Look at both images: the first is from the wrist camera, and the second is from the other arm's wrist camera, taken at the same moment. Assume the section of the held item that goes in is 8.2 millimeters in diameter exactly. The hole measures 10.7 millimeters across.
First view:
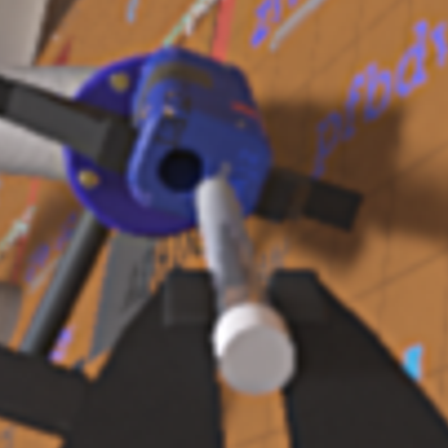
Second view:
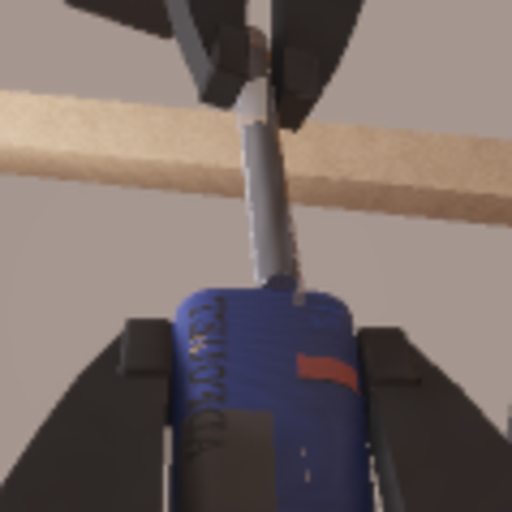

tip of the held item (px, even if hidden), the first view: [215, 196]
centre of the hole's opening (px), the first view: [182, 171]
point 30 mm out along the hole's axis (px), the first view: [186, 218]
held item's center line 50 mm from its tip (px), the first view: [232, 261]
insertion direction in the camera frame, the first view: [-0.03, -0.39, 0.92]
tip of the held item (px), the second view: [280, 291]
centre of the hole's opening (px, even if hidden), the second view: [239, 330]
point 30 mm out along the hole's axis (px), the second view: [237, 216]
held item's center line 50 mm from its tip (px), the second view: [261, 146]
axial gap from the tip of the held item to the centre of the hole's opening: 1.02 cm
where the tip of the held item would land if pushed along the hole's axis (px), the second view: [282, 332]
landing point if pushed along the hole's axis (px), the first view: [213, 181]
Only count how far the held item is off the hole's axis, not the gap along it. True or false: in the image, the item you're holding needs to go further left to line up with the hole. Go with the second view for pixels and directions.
True
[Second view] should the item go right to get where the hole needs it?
no
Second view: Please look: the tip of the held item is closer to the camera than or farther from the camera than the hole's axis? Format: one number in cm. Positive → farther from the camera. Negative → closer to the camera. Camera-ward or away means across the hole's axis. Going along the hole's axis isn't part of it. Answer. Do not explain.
0.09
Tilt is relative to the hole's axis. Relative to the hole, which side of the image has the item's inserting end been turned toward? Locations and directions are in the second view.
Right
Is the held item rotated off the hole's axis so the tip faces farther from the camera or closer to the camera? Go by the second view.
closer
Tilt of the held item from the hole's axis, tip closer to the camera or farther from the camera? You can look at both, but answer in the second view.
closer
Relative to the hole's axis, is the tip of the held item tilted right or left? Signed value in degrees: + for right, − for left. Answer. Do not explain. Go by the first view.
-1.0
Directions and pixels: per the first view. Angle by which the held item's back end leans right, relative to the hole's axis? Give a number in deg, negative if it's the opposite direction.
1.0
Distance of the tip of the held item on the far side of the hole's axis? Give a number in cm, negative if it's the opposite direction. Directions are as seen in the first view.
0.30
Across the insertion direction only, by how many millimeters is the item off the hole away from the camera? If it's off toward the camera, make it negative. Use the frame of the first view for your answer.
+3.0 mm
